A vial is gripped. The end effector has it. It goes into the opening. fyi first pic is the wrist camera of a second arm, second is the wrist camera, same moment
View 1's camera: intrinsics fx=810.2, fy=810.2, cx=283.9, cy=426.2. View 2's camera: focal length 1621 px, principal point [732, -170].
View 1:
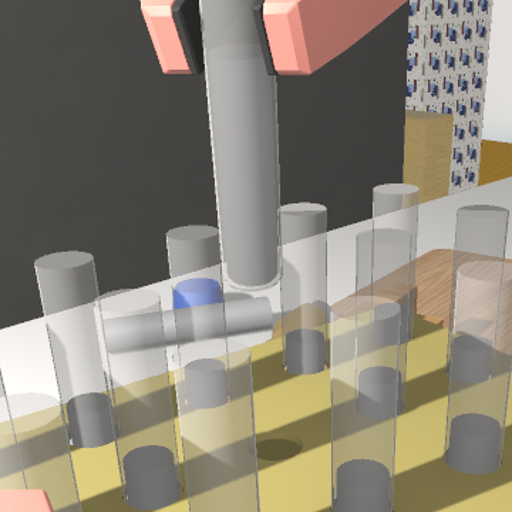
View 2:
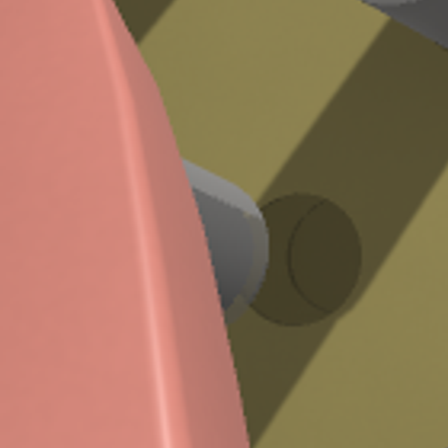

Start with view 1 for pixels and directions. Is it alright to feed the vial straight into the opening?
No. Swing the vial's tail end 10° away from the camera, pivoting on its leading end. Shift the vial 0.0034 m right. Then push it straight in.
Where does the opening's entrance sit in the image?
[275, 446]
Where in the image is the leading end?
[253, 278]
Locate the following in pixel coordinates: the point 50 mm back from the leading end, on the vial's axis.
[239, 50]
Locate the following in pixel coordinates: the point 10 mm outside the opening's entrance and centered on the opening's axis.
[273, 412]
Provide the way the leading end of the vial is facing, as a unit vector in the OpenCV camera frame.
[0.03, 0.78, 0.63]
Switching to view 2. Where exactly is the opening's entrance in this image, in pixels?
[297, 259]
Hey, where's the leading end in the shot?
[192, 259]
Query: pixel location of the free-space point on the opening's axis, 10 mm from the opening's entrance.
[273, 262]
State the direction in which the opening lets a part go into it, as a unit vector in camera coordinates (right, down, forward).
[0.01, 0.23, 0.97]
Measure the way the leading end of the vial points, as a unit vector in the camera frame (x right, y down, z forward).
[0.07, 0.38, 0.92]
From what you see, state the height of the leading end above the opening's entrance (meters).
0.0460 m
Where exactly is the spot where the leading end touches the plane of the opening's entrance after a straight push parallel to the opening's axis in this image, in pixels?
[326, 247]
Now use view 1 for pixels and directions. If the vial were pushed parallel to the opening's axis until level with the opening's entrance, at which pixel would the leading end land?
[262, 446]
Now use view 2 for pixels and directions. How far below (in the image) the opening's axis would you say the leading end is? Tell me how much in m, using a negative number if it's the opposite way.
-0.0013
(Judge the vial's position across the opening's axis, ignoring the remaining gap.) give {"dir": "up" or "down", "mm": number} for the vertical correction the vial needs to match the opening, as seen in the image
{"dir": "down", "mm": 1.3}
